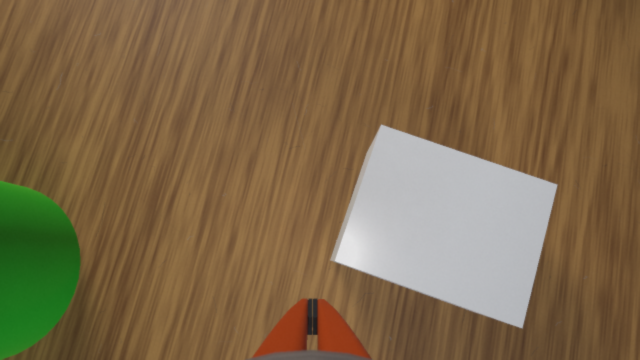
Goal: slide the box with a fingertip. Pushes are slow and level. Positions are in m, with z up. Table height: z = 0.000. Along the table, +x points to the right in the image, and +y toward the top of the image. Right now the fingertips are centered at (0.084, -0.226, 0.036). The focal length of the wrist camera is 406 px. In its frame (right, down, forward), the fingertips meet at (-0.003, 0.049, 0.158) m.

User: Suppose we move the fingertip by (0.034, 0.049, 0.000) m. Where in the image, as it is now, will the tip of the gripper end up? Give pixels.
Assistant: (395, 184)

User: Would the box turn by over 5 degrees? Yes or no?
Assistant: Yes

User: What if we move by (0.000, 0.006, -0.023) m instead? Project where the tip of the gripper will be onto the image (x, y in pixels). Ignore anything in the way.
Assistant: (313, 287)

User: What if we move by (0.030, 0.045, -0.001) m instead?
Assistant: (386, 192)

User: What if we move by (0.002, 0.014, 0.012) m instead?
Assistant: (317, 269)

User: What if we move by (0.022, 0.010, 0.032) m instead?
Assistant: (381, 284)
